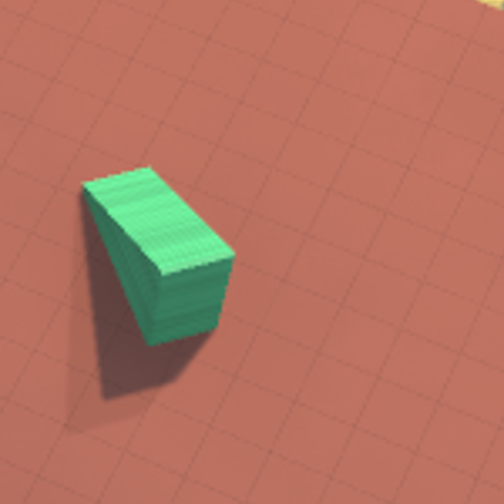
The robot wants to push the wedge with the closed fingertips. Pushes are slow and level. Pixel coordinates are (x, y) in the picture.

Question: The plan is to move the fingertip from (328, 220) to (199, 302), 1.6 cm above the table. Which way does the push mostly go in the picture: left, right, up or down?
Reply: left

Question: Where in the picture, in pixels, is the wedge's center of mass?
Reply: (162, 255)

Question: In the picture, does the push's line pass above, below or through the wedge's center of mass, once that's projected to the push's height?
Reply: Below it

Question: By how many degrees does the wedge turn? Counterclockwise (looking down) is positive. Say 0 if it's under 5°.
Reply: -32
